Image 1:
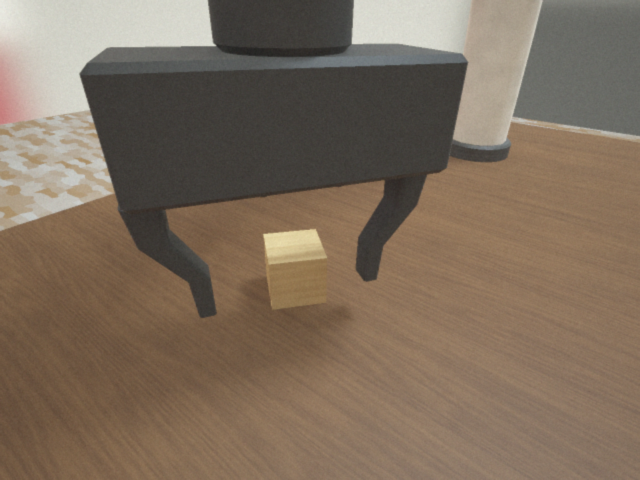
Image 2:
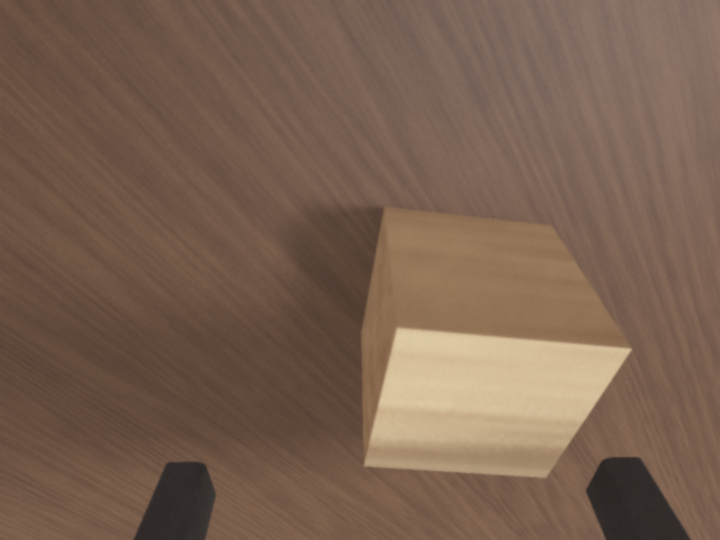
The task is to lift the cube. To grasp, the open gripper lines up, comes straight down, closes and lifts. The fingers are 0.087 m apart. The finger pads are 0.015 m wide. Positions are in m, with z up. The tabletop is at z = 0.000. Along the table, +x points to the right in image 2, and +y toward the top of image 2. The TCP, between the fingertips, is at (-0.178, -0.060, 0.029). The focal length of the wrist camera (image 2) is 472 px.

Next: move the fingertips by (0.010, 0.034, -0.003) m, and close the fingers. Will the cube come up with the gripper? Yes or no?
Yes
